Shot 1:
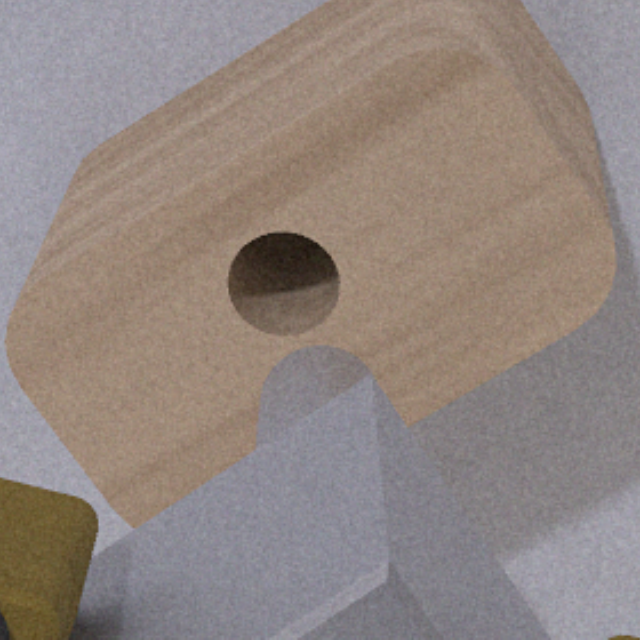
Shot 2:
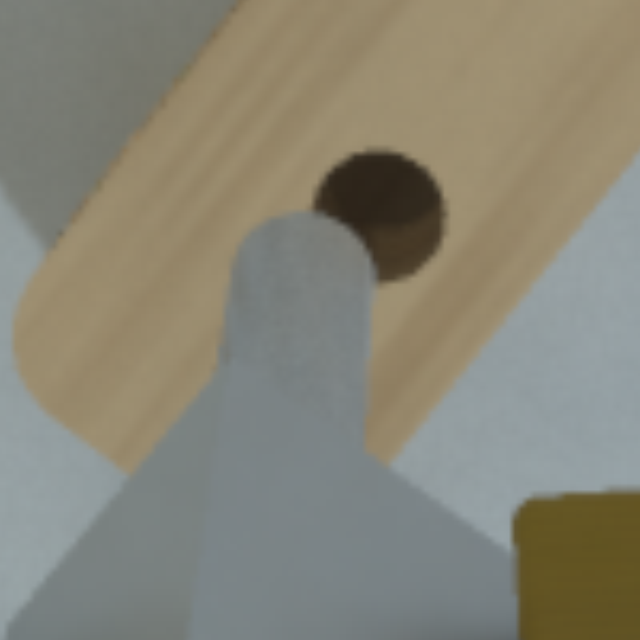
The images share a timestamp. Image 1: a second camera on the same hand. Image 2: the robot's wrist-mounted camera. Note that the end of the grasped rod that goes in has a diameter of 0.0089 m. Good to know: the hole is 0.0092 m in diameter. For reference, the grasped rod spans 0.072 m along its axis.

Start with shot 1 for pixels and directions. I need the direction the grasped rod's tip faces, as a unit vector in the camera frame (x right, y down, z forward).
[-0.01, -0.07, 1.00]
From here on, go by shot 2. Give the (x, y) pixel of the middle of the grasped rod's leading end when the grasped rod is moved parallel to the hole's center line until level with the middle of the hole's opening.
(317, 220)
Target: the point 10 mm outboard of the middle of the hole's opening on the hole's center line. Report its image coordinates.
(374, 244)
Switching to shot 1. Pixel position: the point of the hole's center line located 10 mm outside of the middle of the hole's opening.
(274, 337)
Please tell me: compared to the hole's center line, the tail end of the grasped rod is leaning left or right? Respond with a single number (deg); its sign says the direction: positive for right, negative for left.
2
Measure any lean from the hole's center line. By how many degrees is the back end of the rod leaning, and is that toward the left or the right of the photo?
2°, toward the right.
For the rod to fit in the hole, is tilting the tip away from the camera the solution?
No
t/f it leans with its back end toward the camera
true
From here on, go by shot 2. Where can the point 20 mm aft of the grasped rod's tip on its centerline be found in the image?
(288, 409)
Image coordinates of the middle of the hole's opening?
(378, 217)
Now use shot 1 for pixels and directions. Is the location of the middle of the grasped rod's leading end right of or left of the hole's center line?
right
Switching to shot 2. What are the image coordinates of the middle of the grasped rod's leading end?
(303, 273)
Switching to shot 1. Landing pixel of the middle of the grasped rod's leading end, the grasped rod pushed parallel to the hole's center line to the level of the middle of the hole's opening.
(333, 297)
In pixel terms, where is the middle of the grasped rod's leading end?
(320, 402)
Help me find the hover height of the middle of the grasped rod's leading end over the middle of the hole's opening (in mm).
19
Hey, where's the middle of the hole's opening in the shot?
(283, 284)
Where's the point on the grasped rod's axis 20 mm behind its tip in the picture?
(321, 486)
